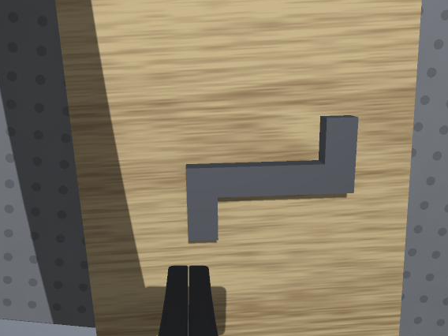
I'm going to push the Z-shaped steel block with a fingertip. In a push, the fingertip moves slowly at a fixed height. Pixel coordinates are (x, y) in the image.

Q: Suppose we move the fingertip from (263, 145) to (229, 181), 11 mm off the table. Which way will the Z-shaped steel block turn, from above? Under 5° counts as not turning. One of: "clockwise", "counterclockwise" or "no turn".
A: counterclockwise
